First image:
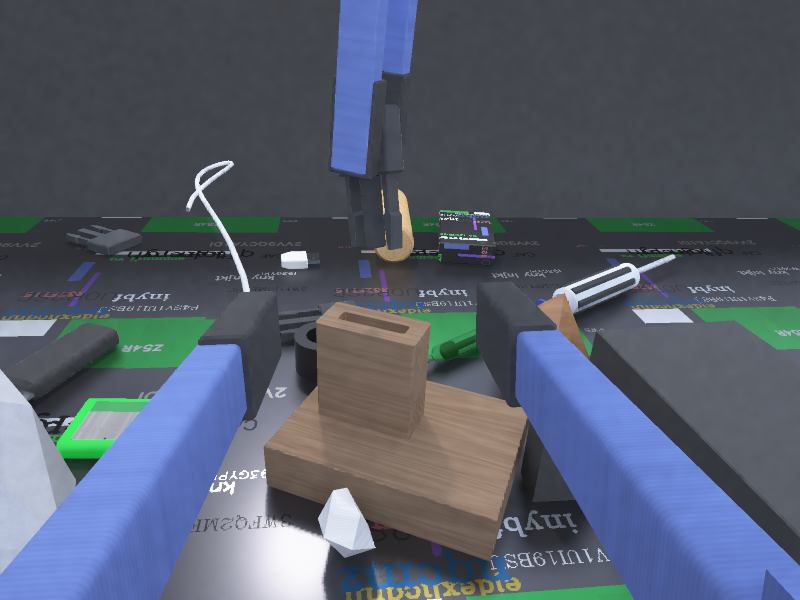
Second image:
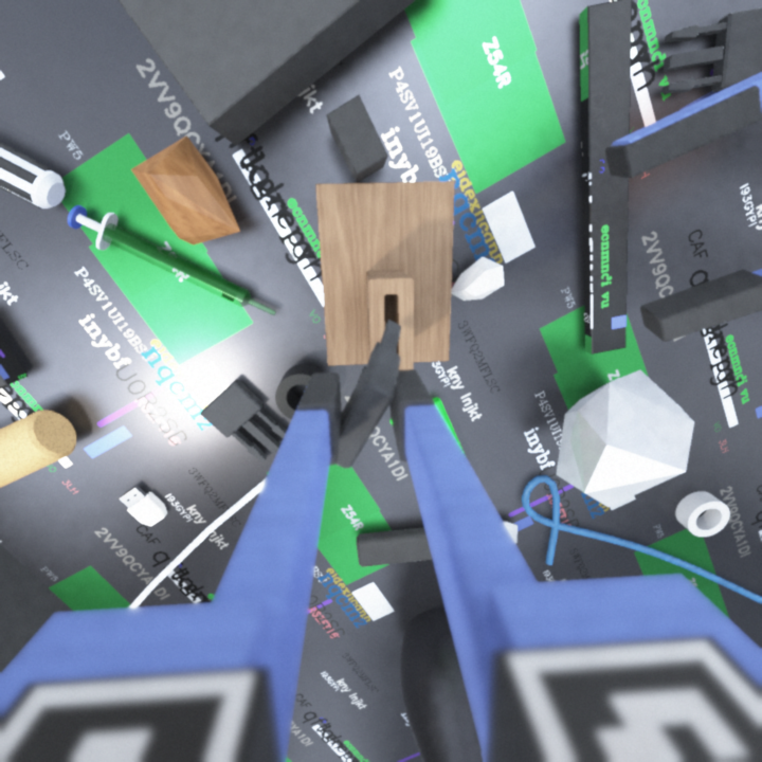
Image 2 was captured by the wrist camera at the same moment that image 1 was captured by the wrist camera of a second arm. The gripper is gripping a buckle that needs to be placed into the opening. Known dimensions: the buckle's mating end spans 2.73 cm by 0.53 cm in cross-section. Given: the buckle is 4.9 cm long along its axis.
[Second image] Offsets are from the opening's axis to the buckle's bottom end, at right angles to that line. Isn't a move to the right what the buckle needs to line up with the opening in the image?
Yes
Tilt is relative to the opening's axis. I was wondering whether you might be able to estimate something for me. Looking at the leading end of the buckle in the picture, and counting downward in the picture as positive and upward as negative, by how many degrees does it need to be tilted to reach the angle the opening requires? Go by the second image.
+12°
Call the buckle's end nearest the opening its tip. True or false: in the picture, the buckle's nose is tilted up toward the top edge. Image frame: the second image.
True
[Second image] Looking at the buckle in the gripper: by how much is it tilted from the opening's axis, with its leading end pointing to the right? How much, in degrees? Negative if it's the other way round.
11
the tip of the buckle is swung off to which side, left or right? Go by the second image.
right
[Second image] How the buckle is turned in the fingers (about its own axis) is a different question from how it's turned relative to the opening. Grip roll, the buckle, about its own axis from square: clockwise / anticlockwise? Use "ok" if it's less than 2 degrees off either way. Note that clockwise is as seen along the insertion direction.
clockwise
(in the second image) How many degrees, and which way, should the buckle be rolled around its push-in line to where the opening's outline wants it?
27° counterclockwise.
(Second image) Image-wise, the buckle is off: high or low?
Low
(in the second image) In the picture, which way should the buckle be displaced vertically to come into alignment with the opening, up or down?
Up
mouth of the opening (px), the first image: (373, 322)
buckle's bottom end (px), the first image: (376, 247)
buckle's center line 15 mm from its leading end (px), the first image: (372, 207)
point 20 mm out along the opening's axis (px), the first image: (374, 276)
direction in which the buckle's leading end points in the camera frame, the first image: [0.08, 0.97, 0.22]
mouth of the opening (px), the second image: (391, 326)
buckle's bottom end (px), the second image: (380, 349)
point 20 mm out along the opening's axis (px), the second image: (395, 337)
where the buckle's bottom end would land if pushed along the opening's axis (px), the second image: (377, 332)
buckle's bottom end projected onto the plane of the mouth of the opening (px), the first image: (374, 314)
